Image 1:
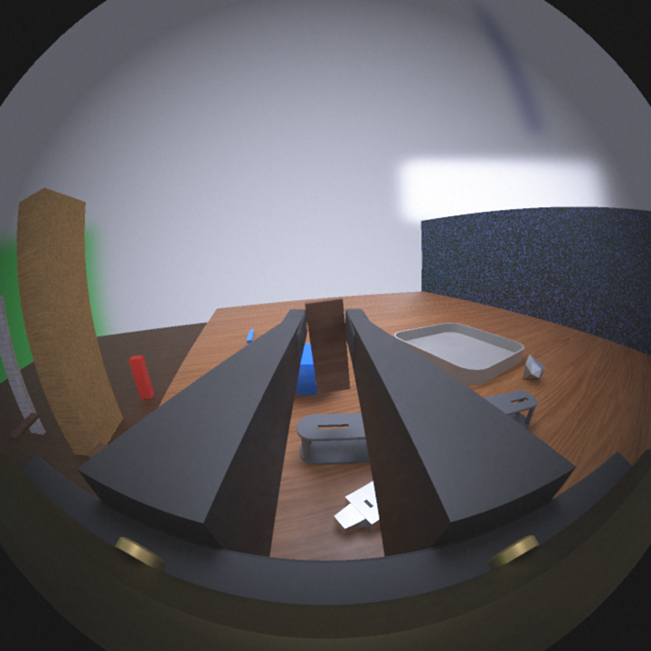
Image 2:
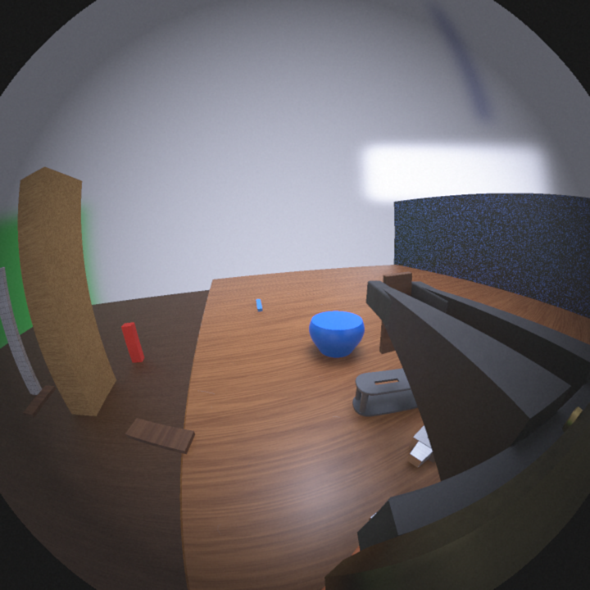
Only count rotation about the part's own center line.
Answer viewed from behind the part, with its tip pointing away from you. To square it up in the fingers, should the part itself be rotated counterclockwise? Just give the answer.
no

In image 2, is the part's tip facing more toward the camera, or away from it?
away
